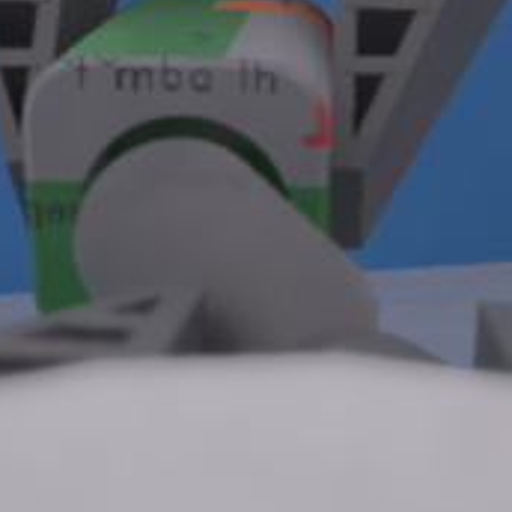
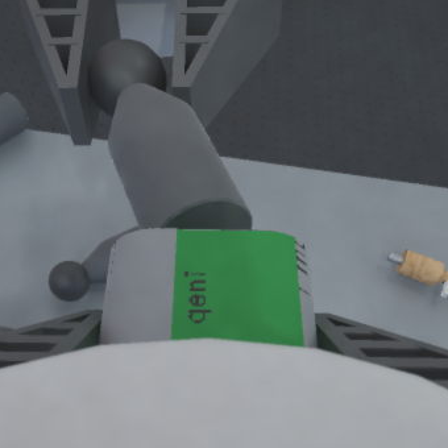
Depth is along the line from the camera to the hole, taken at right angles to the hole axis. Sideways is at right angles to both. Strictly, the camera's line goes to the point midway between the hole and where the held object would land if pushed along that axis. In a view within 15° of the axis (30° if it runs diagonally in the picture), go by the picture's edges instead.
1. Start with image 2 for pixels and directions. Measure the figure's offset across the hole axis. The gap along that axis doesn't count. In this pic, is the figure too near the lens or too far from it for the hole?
Too near
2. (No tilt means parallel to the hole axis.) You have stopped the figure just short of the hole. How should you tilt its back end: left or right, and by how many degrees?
Right, 21°
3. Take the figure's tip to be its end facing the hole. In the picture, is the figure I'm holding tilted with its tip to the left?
No
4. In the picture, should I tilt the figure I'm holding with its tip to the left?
Yes
